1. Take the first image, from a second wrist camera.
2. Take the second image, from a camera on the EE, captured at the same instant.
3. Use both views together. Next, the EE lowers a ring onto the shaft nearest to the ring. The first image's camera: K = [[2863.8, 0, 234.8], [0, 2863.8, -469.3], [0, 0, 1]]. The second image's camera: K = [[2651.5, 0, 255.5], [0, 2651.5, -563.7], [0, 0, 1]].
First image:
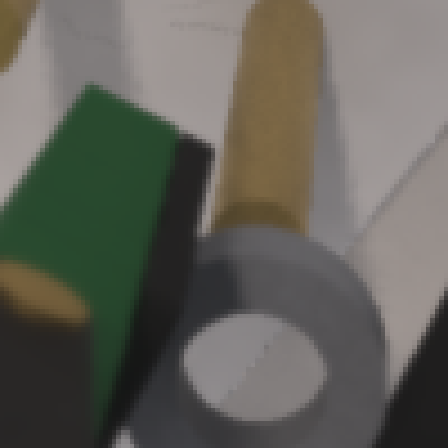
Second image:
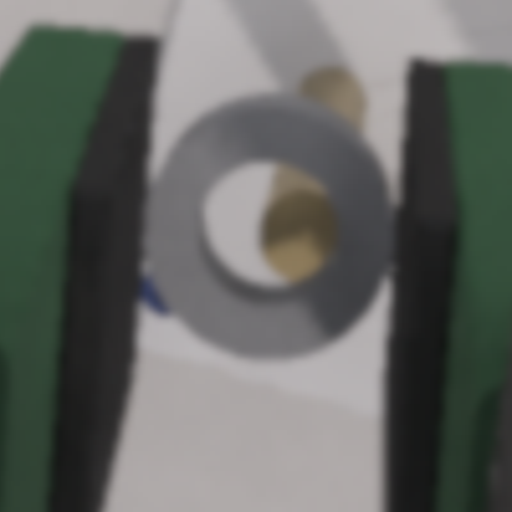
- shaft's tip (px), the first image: [256, 247]
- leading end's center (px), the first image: [256, 351]
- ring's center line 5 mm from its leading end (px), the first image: [252, 385]
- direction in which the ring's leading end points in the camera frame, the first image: [0.05, -0.12, 0.99]
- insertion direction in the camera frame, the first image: [0.05, -0.12, 0.99]
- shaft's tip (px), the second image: [304, 237]
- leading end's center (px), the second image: [273, 214]
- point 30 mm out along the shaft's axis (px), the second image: [279, 364]
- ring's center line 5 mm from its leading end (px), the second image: [268, 233]
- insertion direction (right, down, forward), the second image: [0.07, 0.06, 1.00]
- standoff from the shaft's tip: 7.6 mm
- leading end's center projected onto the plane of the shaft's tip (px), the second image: [279, 188]
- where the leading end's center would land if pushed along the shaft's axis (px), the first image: [261, 302]

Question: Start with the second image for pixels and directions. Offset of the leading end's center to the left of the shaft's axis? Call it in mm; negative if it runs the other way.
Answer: 1.7

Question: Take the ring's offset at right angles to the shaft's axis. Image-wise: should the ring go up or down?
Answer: Down

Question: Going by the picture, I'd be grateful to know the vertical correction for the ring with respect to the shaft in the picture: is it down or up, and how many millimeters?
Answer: Down, 3.2 mm

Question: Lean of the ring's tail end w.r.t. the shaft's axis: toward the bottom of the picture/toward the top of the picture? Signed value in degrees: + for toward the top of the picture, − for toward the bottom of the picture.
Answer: 0.0

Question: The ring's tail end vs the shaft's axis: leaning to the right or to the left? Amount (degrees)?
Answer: 0.0 degrees

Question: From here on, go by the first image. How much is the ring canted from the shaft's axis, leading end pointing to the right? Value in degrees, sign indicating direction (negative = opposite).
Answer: 0.0
